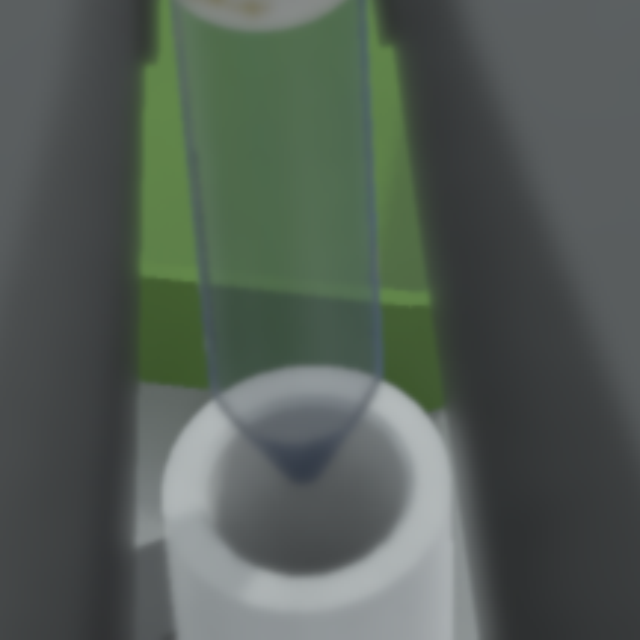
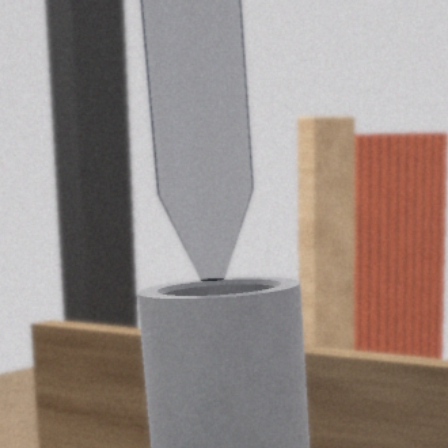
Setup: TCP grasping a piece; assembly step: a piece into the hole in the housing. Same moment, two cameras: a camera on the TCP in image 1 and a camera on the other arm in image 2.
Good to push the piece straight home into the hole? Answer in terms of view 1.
Yes. It's lined up and straight, so slide it straight in.
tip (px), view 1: (303, 467)
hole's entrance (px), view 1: (306, 484)
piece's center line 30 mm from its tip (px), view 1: (270, 25)
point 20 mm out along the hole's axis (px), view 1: (288, 204)
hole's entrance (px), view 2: (219, 287)
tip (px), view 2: (212, 279)
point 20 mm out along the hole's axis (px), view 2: (200, 39)
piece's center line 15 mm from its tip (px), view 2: (198, 95)
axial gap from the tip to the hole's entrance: 0.7 mm
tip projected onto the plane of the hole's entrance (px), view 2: (213, 287)
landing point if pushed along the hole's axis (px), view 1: (303, 475)
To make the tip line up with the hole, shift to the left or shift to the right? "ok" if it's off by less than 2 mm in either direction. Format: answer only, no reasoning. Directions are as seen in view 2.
ok
